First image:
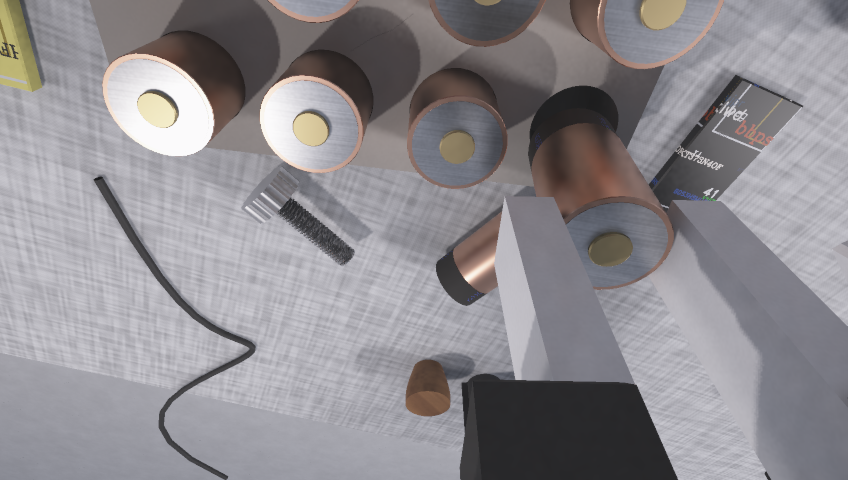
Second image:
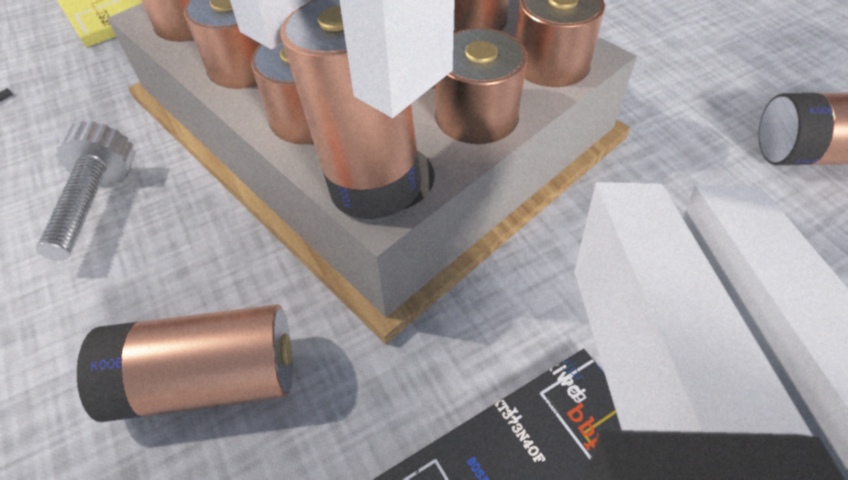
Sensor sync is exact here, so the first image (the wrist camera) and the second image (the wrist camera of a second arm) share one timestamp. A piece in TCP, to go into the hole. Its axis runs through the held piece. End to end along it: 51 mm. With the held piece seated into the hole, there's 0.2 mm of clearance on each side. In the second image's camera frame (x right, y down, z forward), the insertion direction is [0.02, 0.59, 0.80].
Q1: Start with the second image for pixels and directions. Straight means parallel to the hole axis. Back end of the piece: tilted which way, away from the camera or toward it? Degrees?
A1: Away from the camera, 4°

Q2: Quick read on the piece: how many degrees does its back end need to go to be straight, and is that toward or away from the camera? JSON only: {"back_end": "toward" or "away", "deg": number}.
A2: {"back_end": "toward", "deg": 4}

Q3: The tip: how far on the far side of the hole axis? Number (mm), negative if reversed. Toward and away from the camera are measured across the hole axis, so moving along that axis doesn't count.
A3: -4.1

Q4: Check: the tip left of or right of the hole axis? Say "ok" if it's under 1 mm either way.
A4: Left

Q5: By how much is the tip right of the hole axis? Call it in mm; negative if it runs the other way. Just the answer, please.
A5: -4.1

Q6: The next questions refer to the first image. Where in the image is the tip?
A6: (570, 148)

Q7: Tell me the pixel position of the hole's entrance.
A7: (573, 129)

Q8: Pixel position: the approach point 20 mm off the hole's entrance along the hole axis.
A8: (593, 159)

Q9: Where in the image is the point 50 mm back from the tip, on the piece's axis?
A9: (609, 247)

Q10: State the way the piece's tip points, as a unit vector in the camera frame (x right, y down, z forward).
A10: [0.10, -0.60, 0.79]

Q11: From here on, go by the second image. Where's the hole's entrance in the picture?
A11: (389, 176)

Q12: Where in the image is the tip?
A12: (375, 185)

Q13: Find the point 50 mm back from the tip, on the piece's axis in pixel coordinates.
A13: (339, 20)

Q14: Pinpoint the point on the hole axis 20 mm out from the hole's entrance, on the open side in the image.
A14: (383, 124)

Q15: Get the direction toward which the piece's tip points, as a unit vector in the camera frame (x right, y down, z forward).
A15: [0.09, 0.64, 0.77]

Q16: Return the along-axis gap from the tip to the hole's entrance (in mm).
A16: 1.2 mm

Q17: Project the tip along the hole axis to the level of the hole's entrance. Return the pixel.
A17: (375, 188)

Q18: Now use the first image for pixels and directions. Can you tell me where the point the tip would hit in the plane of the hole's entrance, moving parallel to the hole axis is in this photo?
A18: (569, 146)
